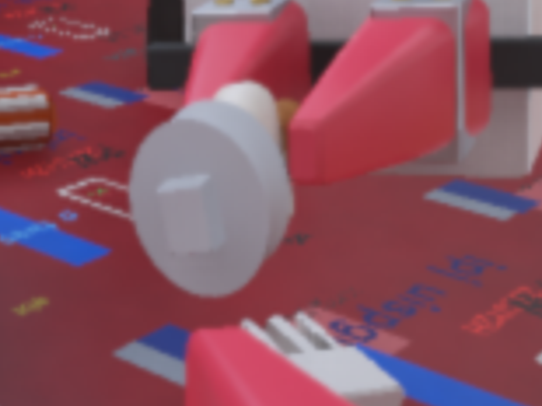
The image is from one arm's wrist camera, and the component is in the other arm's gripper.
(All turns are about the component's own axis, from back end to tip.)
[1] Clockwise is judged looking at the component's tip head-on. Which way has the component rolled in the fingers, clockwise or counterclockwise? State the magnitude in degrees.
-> 8° counterclockwise
